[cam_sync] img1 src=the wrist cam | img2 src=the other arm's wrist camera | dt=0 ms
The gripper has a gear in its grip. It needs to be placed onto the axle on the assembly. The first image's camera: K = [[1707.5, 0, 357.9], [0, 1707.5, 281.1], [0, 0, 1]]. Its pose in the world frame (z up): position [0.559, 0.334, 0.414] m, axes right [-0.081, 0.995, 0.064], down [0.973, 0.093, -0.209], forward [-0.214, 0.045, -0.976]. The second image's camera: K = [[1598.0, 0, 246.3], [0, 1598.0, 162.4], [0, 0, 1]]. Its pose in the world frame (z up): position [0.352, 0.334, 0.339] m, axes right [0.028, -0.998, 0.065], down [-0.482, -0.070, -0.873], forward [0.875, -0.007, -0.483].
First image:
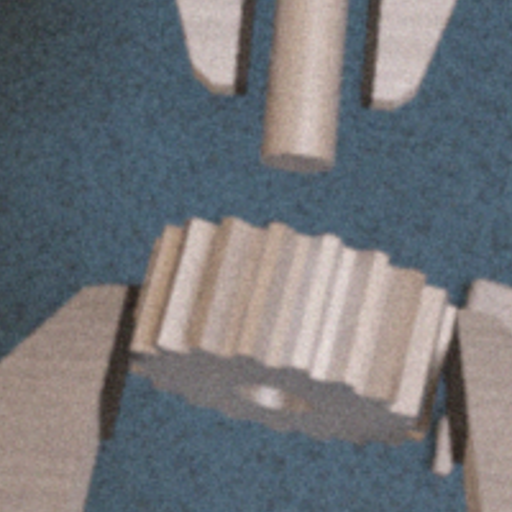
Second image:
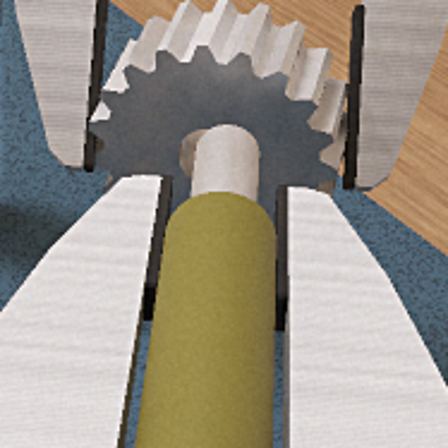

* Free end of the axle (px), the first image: (297, 162)
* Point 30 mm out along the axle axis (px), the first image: (268, 465)
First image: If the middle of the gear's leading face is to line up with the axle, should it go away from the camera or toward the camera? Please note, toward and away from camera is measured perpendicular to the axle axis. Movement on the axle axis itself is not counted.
Toward
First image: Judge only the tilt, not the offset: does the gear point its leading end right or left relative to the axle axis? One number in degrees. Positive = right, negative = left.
+9.0
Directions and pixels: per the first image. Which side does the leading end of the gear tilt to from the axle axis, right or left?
Right
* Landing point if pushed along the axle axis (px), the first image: (314, 179)
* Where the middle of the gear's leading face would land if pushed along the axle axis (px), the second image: (207, 199)
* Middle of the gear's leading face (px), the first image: (305, 278)
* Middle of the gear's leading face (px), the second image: (211, 158)
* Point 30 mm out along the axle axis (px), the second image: (236, 49)
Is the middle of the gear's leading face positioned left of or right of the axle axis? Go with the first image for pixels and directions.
Right
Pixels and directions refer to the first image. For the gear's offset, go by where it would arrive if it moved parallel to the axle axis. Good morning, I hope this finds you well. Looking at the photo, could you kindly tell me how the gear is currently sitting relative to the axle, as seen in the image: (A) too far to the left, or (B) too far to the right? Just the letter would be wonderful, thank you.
B
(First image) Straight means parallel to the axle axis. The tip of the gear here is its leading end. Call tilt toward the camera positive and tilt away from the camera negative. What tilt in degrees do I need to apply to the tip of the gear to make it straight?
+6.0°
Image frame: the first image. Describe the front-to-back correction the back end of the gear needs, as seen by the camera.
Leaning away from the camera
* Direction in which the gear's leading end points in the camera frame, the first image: [0.23, -0.93, 0.29]
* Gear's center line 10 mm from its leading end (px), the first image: (281, 371)
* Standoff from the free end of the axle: 1.03 cm
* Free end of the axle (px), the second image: (227, 153)
